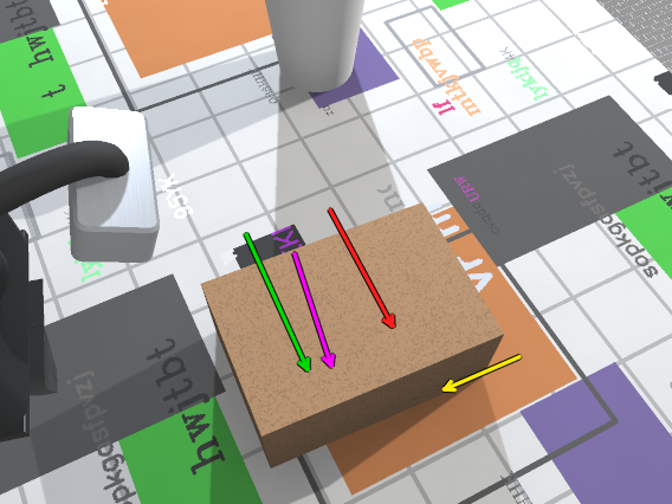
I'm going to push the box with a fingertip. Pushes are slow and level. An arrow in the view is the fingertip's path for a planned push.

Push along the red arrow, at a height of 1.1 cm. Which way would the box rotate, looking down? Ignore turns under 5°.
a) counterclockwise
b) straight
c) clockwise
c
